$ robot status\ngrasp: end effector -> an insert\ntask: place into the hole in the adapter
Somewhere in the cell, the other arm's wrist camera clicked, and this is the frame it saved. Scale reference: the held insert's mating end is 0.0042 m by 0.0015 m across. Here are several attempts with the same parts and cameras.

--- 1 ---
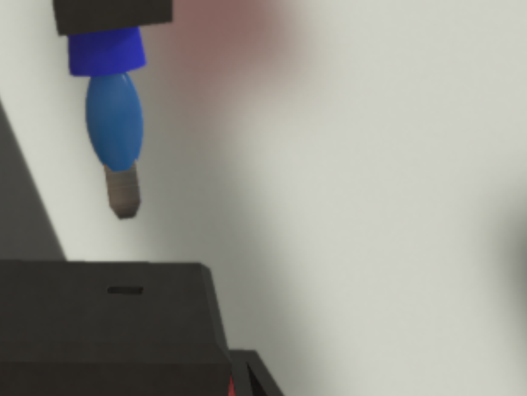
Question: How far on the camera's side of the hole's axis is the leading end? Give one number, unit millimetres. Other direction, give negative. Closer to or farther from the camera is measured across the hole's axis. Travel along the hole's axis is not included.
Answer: -3

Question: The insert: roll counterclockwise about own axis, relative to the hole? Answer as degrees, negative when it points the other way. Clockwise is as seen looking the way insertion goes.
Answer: 3.7

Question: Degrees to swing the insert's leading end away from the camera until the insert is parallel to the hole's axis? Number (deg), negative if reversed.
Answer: 1.2

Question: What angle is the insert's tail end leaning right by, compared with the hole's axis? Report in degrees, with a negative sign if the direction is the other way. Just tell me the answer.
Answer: -8.5

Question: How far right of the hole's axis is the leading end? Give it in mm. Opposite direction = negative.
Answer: 0

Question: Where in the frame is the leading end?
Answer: (127, 217)

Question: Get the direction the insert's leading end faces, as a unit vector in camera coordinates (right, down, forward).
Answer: [0.12, 0.83, 0.54]

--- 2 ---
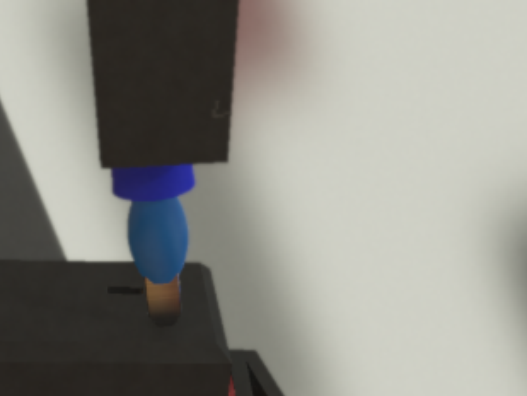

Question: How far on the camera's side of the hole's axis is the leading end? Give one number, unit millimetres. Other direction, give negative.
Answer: 9

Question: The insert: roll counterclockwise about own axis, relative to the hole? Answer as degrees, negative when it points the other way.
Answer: 0.0

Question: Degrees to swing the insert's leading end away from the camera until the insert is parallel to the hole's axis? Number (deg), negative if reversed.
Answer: -7.2

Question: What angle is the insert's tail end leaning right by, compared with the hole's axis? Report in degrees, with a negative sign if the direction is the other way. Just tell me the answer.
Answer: -7.0

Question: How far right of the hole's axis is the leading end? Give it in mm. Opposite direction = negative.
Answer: 5

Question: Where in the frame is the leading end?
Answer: (165, 324)

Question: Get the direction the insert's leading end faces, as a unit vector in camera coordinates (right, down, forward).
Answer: [0.09, 0.75, 0.65]
